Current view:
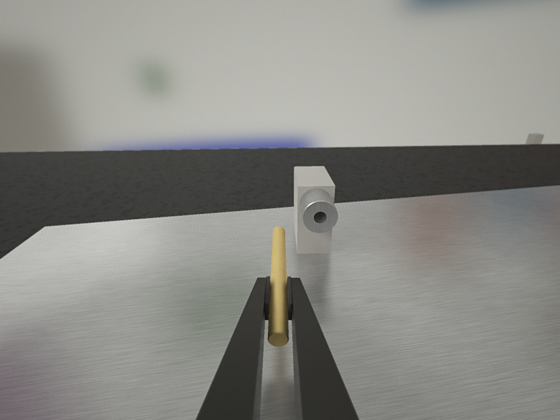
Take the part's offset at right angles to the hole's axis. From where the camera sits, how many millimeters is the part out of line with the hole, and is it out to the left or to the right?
23.3 mm, to the left
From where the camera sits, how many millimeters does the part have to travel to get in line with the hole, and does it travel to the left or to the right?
23.3 mm, to the right
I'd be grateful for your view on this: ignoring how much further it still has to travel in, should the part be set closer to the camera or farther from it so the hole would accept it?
closer
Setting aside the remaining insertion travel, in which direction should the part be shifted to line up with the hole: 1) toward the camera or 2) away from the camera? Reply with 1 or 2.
1
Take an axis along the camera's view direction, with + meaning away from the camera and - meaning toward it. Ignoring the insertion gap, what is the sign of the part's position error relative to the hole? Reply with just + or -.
+
